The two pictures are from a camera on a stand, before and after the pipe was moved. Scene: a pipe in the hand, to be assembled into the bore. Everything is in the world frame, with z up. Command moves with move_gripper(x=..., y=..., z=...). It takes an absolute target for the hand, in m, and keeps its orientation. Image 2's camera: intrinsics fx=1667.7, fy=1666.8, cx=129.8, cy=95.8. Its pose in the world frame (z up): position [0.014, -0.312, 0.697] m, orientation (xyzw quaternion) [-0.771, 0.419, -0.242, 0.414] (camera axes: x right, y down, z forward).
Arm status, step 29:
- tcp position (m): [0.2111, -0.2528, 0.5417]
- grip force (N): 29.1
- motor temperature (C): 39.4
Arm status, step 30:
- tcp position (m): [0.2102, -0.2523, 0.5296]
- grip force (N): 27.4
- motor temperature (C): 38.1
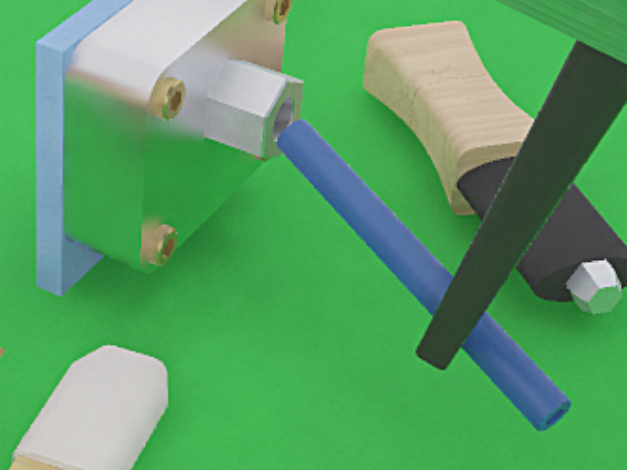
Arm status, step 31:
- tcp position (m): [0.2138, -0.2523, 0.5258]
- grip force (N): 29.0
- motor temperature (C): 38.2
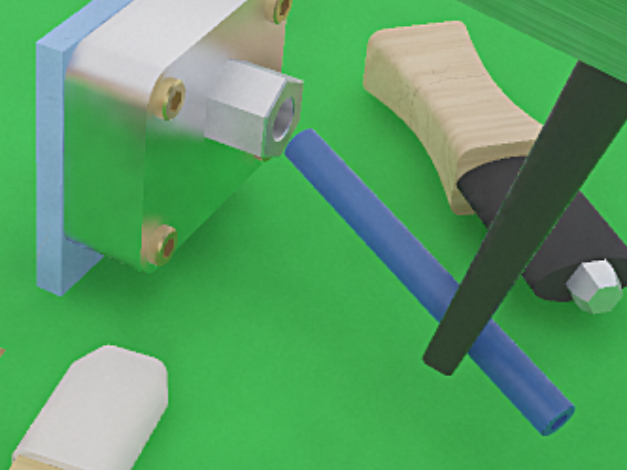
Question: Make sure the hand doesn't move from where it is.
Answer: move_gripper(x=0.2138, y=-0.2523, z=0.5258)
